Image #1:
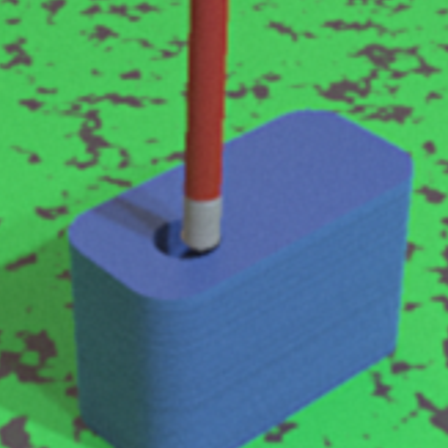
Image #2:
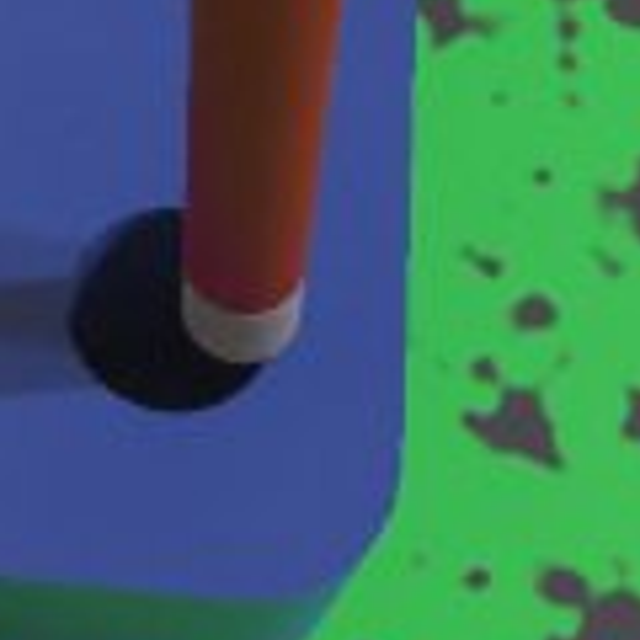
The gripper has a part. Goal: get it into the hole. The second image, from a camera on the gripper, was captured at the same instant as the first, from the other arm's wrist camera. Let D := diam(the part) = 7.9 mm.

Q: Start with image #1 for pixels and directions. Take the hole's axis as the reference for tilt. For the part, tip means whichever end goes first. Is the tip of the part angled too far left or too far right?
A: Too far left

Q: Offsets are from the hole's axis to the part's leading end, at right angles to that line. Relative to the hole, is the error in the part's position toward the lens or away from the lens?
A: Toward the lens

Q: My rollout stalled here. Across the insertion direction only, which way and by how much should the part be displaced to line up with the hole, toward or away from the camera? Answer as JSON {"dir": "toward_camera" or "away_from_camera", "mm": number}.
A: {"dir": "away_from_camera", "mm": 3.6}

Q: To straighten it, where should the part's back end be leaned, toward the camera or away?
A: It should be leaned toward the camera.

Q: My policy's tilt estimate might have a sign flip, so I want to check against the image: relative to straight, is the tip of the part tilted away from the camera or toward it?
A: The tip is tilted toward the camera.

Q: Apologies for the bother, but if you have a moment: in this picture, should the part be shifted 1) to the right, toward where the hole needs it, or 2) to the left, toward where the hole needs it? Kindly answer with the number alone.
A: 2
